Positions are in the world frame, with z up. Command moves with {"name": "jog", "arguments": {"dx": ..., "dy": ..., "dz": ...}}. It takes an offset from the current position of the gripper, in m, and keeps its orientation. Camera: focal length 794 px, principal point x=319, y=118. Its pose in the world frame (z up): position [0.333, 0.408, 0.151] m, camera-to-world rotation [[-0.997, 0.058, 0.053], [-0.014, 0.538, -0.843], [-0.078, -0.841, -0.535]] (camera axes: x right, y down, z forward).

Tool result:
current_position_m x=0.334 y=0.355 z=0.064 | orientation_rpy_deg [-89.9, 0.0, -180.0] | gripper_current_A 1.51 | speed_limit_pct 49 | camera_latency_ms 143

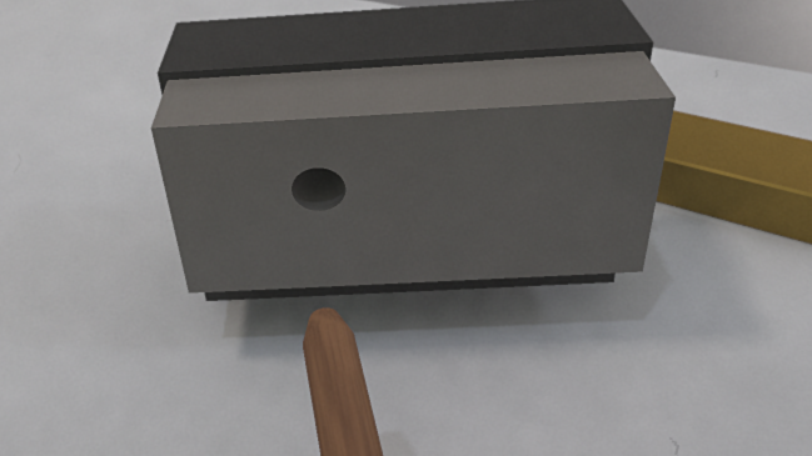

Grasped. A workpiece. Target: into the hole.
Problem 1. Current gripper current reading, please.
1.51 A
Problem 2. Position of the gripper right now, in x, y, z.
x=0.334 y=0.355 z=0.064
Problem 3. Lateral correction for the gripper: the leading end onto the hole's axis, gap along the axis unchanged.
{"name": "jog", "arguments": {"dx": 0.001, "dy": 0.000, "dz": 0.000}}
